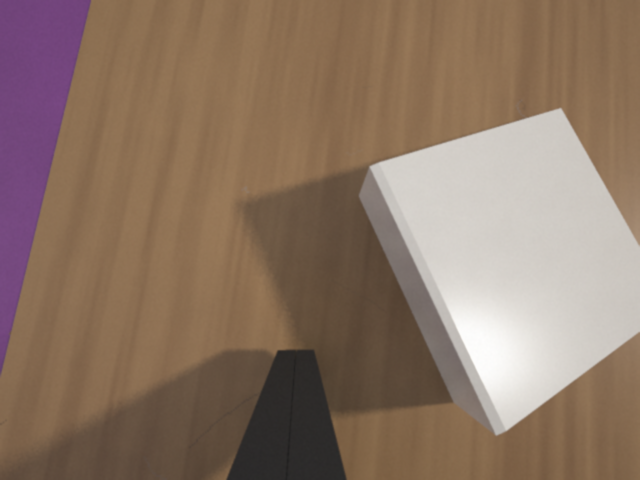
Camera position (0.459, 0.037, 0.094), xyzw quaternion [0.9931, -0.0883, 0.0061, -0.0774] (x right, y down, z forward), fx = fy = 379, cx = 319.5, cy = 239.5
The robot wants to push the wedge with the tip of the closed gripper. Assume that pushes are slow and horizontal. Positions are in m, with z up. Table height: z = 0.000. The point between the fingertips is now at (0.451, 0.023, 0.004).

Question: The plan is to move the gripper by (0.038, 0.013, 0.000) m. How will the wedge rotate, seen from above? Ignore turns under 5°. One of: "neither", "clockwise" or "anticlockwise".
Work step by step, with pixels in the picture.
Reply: The push goes from (297, 367) to (448, 281).
In the picture, it goes mostly right.
The center of mass is at (495, 257). Projected to the push's height, it's at (488, 259).
The push's line passes through the center of mass.
Pushing right, through the center of mass, slides it with almost no turn.
Answer: neither

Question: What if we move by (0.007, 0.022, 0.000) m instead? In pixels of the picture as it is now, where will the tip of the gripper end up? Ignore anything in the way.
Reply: (311, 267)
